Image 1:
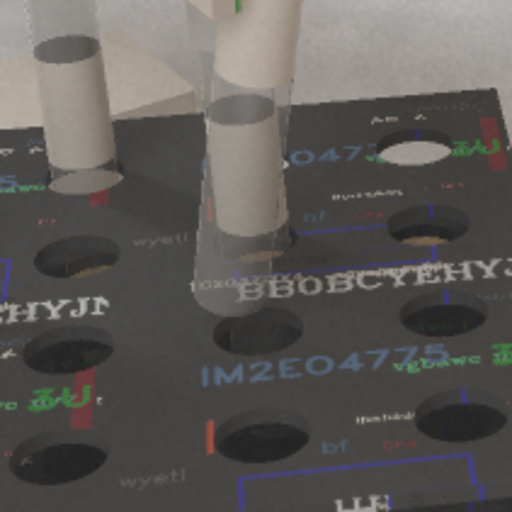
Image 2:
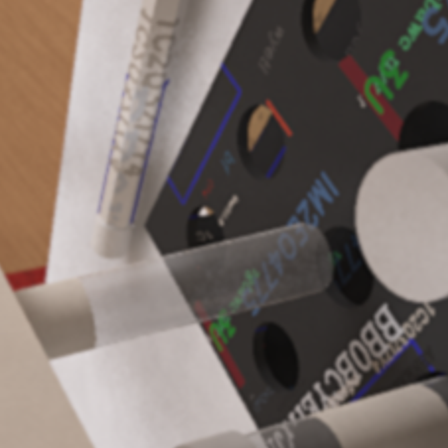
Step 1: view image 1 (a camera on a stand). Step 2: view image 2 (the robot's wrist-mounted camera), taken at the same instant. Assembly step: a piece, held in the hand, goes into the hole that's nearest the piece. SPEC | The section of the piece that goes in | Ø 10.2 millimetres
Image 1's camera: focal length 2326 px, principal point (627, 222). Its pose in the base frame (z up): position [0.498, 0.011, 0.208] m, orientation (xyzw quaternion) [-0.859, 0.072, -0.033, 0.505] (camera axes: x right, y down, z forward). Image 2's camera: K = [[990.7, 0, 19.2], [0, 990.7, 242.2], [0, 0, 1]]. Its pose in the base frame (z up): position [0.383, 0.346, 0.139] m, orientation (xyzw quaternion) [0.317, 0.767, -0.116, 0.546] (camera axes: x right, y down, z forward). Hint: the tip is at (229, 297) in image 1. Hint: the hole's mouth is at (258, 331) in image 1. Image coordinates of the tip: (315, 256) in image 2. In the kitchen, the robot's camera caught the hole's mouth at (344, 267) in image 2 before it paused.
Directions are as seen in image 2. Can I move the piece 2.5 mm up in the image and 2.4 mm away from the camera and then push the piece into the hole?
Not yet. That move goes the wrong way. Swing the piece's tail end 11 degrees toward the camera, pivoting on its tip. Move the piece 2.5 mm down in the image and 2.4 mm away from the camera. Then slide it straight in.
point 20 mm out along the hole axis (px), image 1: (244, 203)
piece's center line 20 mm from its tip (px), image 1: (243, 172)
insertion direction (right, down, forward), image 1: [0.02, 0.87, 0.49]
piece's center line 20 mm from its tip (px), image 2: (188, 287)
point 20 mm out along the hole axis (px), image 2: (232, 292)
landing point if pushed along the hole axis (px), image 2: (350, 248)
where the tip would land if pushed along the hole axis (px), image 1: (234, 337)

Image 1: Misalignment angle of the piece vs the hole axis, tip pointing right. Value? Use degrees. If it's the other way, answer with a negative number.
-10

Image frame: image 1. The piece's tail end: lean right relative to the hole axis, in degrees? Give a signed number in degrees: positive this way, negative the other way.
10

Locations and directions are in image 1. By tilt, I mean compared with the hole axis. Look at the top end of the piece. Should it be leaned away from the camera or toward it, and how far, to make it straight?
Away from the camera, 5 degrees

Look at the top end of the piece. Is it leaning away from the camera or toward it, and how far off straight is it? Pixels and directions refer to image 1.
Toward the camera, 5 degrees
